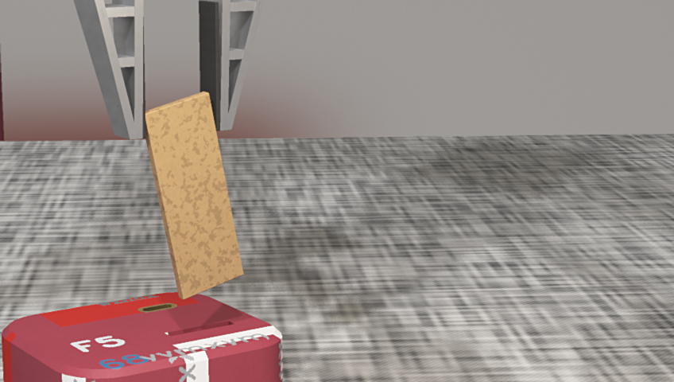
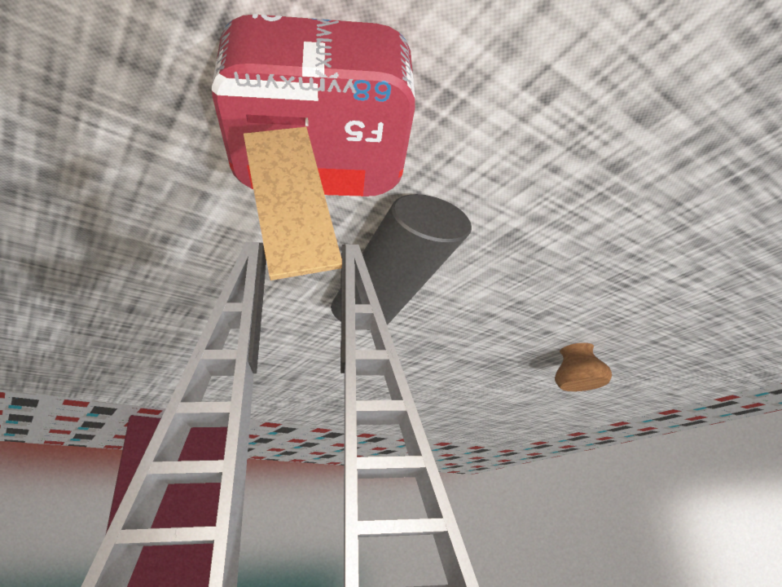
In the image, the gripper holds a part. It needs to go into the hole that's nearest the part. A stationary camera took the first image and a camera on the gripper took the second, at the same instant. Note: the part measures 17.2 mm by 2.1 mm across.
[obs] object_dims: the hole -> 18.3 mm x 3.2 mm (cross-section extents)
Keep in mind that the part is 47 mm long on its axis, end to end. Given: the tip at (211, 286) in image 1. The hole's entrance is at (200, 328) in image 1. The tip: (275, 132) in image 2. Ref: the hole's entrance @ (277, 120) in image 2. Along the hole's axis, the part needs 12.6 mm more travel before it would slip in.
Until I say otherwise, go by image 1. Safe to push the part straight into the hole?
Not yet. Swing the part's tail end 10° right and 8° away from the camera, pivoting on its tip. Shift the part 0.0029 m left and 0.0069 m away from the camera. Then guide it straight in.
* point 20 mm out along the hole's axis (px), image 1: (199, 249)
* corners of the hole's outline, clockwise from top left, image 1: (164, 332), (228, 320), (235, 324), (170, 336)
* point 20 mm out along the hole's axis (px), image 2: (273, 171)
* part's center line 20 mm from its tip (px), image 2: (287, 186)
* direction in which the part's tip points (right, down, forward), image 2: [-0.26, -0.85, 0.46]
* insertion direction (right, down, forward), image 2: [-0.04, -0.89, 0.46]
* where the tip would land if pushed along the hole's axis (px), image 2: (278, 100)
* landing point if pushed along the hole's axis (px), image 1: (212, 336)
